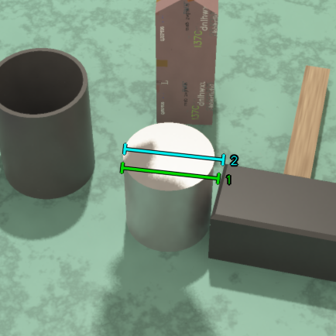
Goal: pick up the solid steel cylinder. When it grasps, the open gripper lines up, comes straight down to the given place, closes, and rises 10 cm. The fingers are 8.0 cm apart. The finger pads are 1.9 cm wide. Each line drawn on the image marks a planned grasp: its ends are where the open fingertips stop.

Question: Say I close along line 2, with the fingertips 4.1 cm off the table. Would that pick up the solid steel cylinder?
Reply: No
